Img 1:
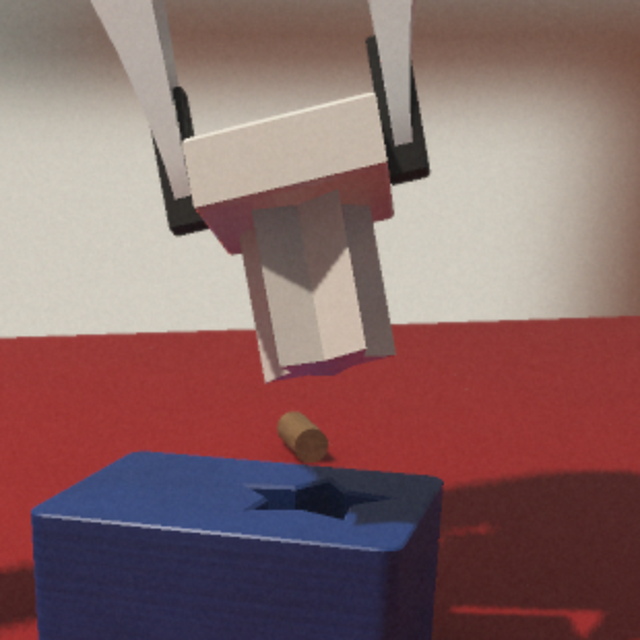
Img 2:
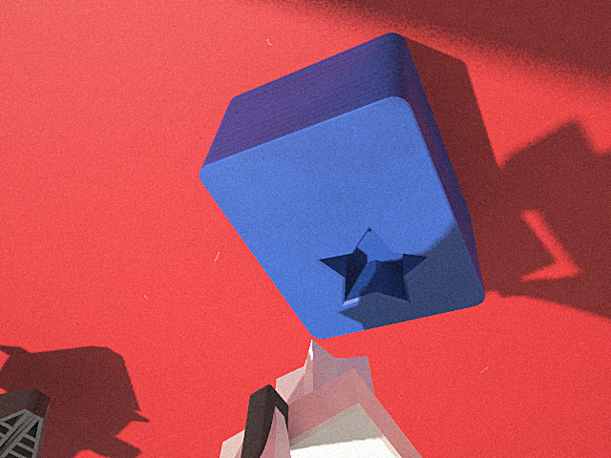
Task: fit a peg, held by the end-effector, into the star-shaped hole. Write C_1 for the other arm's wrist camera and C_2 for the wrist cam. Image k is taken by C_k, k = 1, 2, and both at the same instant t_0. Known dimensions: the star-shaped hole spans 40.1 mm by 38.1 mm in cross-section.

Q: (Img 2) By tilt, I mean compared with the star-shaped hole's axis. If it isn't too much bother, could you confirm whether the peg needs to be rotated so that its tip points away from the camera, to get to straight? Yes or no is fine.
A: No
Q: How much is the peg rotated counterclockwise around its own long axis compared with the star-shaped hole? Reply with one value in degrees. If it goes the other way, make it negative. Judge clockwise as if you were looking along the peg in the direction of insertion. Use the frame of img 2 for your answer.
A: 9
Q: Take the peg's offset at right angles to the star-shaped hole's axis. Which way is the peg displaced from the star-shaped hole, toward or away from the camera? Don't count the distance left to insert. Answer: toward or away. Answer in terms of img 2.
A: away
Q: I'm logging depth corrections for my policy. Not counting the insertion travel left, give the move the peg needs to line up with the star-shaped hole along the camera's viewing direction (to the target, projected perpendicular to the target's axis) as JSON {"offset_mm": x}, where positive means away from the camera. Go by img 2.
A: {"offset_mm": -15.5}
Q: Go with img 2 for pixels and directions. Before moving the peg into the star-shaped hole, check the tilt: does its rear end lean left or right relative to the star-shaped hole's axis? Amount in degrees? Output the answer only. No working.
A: 6° right
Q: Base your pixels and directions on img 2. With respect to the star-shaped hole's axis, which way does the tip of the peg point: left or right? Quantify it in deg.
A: 6° left
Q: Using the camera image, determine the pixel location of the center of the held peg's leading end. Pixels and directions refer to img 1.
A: [328, 366]
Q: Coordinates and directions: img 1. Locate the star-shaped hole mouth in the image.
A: [311, 497]
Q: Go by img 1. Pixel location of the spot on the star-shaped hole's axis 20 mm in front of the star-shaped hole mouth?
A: [314, 422]
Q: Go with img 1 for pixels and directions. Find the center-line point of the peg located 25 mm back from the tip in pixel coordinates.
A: [309, 260]
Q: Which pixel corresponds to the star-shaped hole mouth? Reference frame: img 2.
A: [373, 272]
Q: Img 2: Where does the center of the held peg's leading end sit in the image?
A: [325, 380]
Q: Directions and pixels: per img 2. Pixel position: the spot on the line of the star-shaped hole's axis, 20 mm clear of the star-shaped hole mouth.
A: [372, 313]
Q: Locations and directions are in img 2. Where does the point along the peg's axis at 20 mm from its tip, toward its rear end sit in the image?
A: [328, 419]
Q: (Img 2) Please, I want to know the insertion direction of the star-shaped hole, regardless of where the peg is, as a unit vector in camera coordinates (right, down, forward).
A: [0.11, -0.65, 0.75]
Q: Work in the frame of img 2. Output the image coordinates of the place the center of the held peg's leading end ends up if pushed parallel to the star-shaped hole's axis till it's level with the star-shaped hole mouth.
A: [333, 297]
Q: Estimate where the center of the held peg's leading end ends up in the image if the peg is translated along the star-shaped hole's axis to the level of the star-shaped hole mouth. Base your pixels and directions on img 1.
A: [322, 519]
